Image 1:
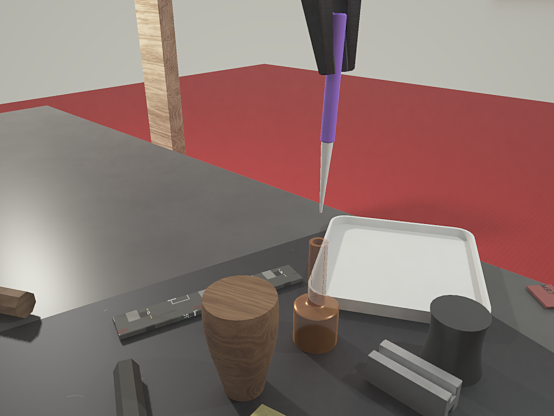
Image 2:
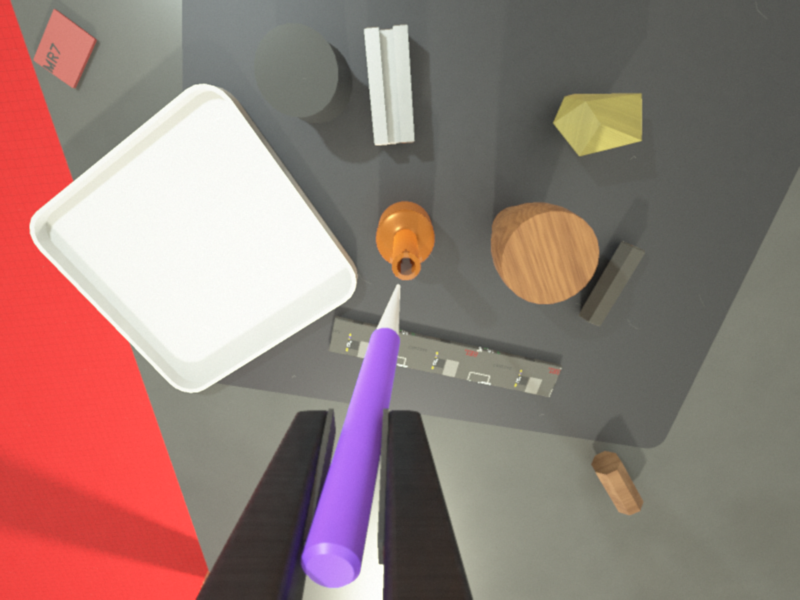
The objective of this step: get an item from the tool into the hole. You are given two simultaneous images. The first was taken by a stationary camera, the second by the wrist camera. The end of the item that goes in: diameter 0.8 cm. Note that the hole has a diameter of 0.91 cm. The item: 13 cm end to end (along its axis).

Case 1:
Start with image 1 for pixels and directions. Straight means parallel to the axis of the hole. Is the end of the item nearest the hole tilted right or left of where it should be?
left
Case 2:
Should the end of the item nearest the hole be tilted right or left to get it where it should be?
right
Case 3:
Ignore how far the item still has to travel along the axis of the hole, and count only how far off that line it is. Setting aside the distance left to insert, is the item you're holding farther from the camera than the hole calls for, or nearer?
Farther
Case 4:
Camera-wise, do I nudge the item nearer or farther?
nearer
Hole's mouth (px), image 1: (318, 241)
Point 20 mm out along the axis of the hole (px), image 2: (406, 279)
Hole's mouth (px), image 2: (406, 266)
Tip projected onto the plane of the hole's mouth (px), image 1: (319, 239)
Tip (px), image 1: (320, 212)
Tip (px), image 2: (398, 286)
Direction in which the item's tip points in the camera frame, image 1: [-0.05, 0.93, 0.38]
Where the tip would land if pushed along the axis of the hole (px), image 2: (398, 271)
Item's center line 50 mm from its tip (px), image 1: (327, 143)
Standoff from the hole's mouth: 21.5 mm
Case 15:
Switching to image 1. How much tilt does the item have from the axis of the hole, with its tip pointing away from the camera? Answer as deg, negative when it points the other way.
-3
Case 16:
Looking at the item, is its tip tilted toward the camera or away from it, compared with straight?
toward
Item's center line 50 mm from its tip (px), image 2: (386, 337)
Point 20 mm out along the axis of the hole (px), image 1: (319, 216)
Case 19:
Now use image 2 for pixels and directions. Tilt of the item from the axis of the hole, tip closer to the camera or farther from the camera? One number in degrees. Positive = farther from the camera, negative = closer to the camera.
0
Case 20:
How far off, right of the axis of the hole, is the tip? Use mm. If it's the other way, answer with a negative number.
-3.6
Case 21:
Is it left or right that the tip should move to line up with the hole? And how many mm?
Right, 3.6 mm
